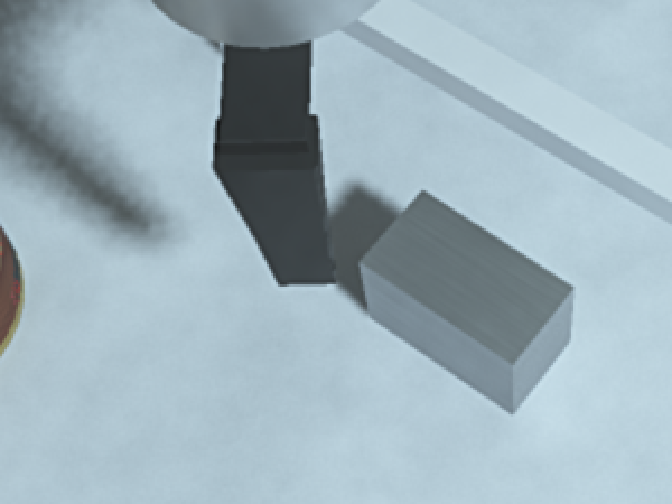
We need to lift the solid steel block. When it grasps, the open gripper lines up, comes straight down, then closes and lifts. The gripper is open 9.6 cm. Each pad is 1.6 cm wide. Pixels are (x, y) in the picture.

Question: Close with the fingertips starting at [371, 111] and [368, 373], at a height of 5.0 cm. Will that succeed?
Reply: No
